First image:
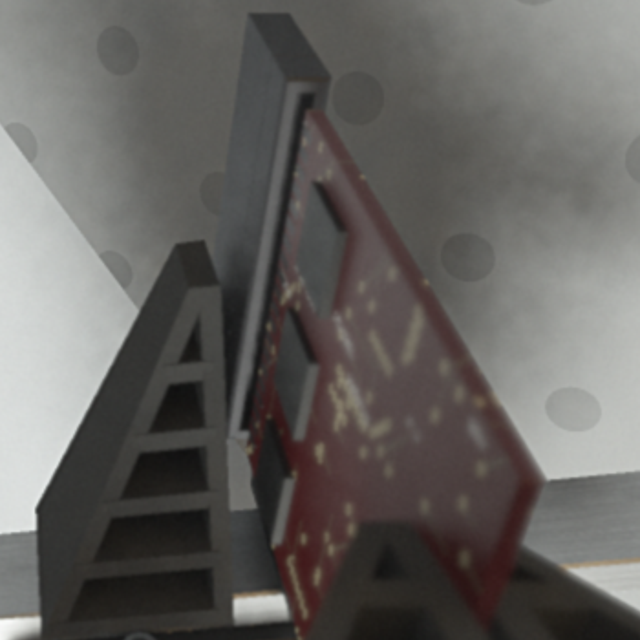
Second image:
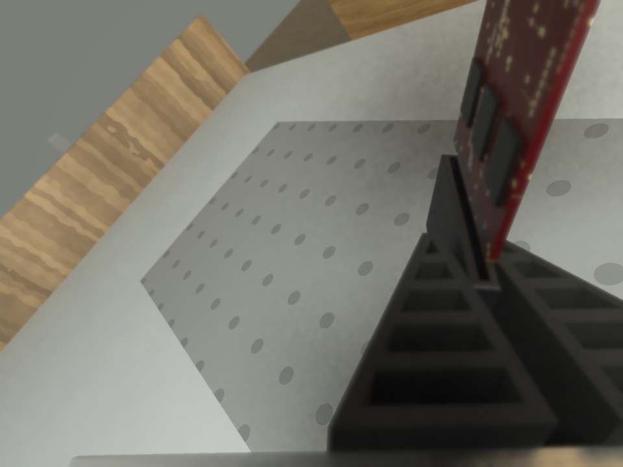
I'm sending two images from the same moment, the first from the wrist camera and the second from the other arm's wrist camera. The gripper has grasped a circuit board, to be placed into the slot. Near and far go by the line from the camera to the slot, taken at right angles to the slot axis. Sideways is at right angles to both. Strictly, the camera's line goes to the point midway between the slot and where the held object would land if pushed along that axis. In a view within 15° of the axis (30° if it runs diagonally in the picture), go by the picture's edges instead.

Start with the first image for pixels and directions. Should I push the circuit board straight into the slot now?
Yes. It's lined up and straight, so push it straight in.
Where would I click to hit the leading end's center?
[280, 295]
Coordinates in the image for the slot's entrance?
[273, 278]
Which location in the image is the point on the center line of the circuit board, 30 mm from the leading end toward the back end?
[339, 448]
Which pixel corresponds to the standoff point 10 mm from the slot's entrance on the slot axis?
[289, 320]
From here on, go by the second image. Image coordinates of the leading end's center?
[470, 191]
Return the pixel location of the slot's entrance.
[465, 207]
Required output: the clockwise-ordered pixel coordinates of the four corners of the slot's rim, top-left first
[448, 156], [456, 157], [490, 281], [479, 280]
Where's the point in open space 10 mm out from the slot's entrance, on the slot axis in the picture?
[477, 168]
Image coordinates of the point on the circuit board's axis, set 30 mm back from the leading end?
[515, 40]
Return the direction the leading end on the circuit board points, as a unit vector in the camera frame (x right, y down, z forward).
[0.00, 0.76, 0.65]
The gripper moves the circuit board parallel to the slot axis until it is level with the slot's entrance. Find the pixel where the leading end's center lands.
[465, 207]
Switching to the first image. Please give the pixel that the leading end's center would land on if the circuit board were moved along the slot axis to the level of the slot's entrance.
[273, 278]
